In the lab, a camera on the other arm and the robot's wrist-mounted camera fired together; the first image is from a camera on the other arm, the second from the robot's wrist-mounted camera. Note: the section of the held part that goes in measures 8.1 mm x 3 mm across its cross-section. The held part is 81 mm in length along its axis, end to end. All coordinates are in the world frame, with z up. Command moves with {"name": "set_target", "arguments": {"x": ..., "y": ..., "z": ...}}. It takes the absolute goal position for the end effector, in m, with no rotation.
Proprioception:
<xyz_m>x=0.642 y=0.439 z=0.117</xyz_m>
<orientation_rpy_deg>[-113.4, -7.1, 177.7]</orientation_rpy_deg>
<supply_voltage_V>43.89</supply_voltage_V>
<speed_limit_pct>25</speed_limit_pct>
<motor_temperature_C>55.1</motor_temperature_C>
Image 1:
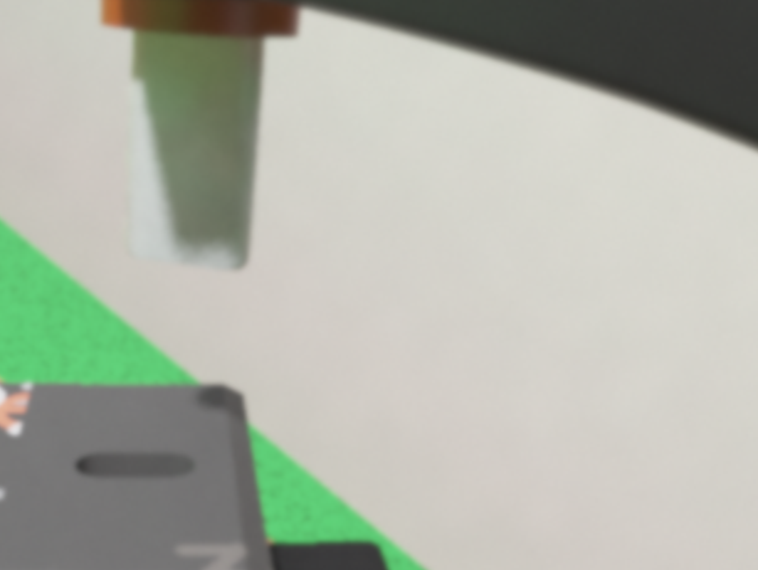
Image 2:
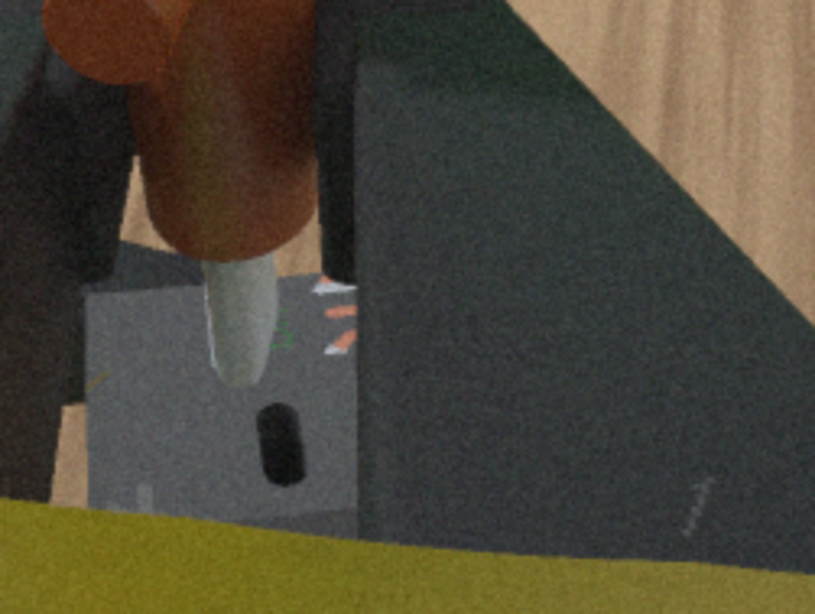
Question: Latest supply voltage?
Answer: 43.89 V
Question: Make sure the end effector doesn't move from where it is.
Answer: {"name": "set_target", "arguments": {"x": 0.642, "y": 0.439, "z": 0.117}}
